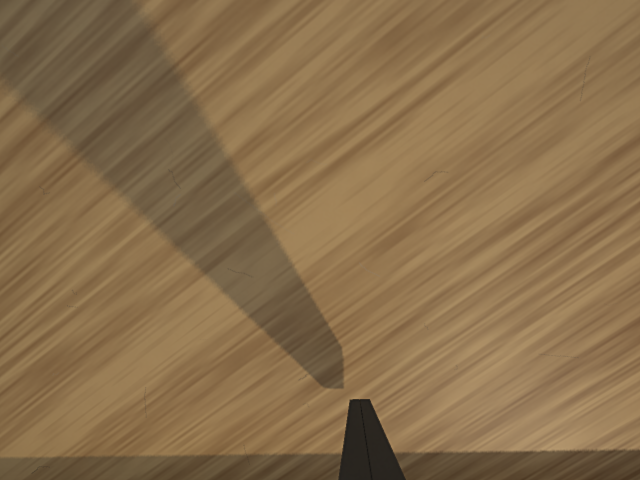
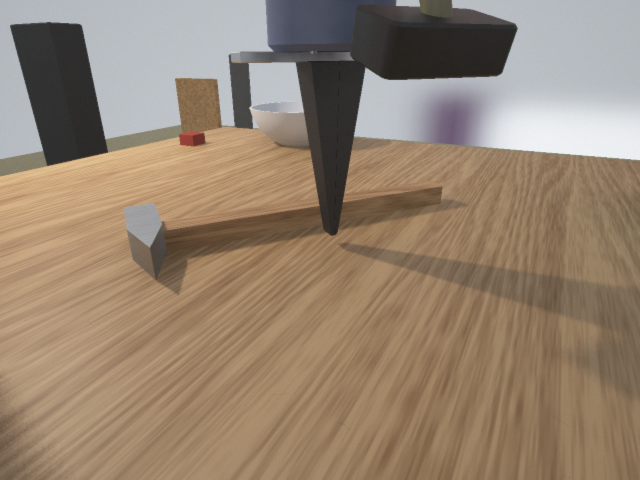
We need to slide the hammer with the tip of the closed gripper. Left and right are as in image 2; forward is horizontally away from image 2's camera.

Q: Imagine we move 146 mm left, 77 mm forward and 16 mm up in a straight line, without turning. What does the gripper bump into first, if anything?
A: The hammer
